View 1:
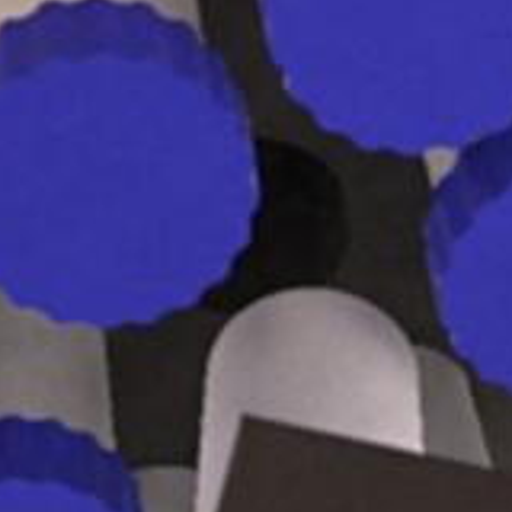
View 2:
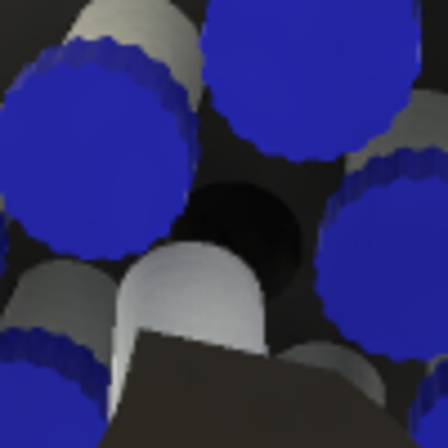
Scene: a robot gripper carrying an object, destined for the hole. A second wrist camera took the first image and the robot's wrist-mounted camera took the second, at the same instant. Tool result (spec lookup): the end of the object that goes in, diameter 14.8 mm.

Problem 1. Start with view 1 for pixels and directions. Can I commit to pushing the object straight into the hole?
Not yet. Swing the object's back end 7° to the right and 5° further from the camera, pivoting on its tip. Move the object 2.5 mm to the left and 2.0 mm nearer to the camera. Then guide it straight in.

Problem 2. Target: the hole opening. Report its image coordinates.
[250, 230]

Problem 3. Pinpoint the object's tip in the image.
[312, 374]

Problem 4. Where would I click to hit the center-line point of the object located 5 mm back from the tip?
[312, 414]

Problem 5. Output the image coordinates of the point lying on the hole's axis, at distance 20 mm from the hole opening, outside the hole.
[279, 395]

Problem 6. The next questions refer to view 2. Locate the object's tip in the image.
[190, 301]

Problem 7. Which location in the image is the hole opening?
[234, 246]

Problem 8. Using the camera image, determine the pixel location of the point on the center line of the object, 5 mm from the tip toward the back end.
[190, 329]

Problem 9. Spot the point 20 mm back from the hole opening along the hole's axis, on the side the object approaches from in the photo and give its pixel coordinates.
[212, 336]

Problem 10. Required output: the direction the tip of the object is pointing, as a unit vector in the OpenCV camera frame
[0.00, -0.70, 0.71]

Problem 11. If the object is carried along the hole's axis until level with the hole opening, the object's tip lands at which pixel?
[209, 231]

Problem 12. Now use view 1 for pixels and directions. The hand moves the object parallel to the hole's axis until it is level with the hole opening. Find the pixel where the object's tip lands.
[287, 245]

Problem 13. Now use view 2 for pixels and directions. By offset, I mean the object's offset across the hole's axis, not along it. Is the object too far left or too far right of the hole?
left

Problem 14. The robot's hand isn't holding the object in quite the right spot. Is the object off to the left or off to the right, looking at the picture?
It's off to the left.

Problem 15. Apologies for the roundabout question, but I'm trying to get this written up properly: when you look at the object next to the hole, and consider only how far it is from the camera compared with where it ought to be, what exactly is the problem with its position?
It's too close to the camera

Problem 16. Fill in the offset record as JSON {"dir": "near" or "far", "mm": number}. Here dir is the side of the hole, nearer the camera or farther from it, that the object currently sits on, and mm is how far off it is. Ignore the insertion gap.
{"dir": "near", "mm": 0.9}
